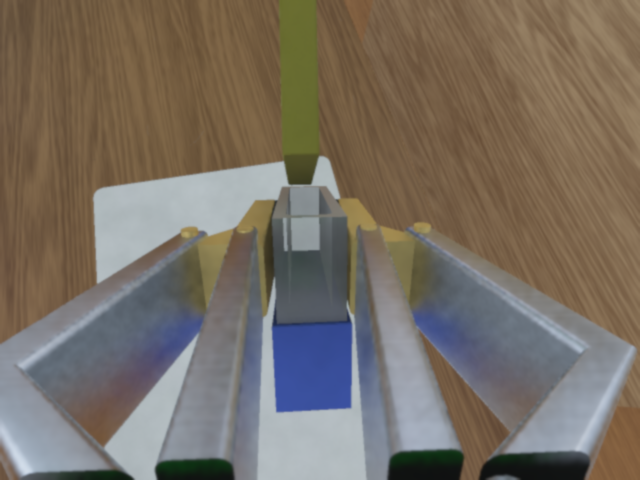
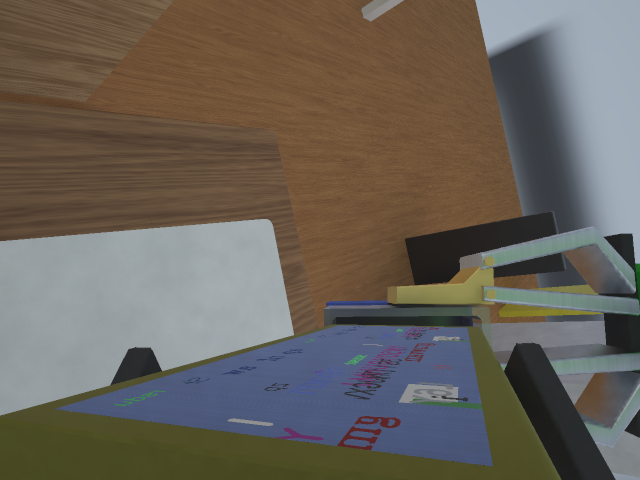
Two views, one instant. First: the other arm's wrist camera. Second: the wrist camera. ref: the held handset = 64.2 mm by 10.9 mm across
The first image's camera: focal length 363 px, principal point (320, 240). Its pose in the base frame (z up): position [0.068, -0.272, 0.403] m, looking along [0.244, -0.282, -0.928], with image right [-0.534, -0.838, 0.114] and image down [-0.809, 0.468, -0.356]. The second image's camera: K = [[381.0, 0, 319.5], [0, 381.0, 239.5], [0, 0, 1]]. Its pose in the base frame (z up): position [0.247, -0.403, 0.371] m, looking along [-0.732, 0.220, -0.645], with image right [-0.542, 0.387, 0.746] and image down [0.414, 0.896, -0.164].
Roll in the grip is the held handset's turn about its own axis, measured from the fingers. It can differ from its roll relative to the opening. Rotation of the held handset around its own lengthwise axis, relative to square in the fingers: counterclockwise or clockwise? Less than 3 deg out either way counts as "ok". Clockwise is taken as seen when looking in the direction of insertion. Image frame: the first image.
ok

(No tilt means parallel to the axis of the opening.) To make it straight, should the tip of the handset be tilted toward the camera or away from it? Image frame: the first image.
The tip should be tilted 14° away from the camera.

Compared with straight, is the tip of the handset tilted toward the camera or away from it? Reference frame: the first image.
The tip is tilted 14° toward the camera.

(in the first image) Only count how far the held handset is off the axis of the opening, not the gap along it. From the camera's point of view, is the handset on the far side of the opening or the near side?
The far side

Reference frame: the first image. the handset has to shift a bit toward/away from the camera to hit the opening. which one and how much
toward, 2.9 mm
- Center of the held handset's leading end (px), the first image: (300, 173)
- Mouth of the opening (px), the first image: (306, 197)
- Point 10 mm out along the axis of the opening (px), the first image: (305, 170)
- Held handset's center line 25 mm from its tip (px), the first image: (298, 106)
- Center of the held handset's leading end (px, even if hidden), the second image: (401, 338)
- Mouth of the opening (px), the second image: (405, 331)
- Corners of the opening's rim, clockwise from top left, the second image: (331, 316), (481, 315), (483, 346), (332, 346)
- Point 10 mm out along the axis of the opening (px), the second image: (408, 334)
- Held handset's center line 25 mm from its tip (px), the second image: (391, 346)
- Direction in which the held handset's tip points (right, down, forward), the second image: [0.34, 0.12, 0.93]
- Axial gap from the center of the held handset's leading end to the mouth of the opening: 8.8 mm
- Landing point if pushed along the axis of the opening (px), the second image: (399, 335)
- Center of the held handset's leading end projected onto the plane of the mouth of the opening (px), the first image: (301, 196)

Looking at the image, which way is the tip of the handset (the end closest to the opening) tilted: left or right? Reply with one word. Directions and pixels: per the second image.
right

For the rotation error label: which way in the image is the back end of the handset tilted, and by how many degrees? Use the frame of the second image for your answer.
Left, 14°
